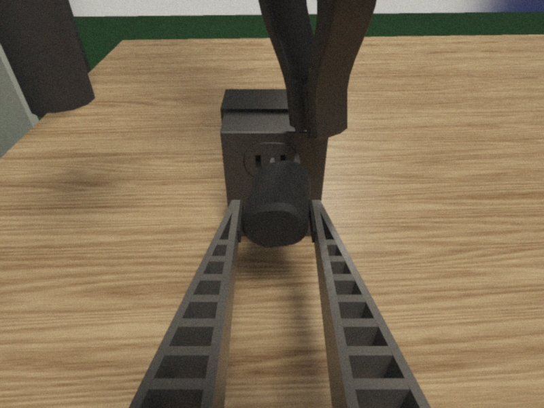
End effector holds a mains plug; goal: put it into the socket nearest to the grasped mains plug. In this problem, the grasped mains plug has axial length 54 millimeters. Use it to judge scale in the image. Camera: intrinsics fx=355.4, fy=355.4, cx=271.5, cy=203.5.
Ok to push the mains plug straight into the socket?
Not yet. Swing the mains plug's tail end 6.9° right and 2.9° farther from the camera, pivoting on its tip. Twist it 14.9° clockwise, as seen from its tail end. Move the mains plug 7.9 mm left and 1.1 mm farther from the camera. Then slide it straight in.

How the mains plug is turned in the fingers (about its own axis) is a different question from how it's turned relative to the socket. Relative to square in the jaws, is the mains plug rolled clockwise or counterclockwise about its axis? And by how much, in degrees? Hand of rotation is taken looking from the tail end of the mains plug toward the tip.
14.7° counterclockwise

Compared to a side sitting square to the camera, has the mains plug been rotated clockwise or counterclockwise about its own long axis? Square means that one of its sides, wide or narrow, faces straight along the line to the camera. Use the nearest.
Counterclockwise
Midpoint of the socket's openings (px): x=270, y=161
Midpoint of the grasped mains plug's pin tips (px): x=285, y=160
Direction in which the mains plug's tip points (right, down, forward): [0.12, -0.59, 0.80]
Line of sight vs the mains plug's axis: 29.6°
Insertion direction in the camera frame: [0.00, -0.63, 0.78]
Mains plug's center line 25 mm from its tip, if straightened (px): x=287, y=190
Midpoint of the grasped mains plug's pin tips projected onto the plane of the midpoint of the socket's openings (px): x=285, y=159
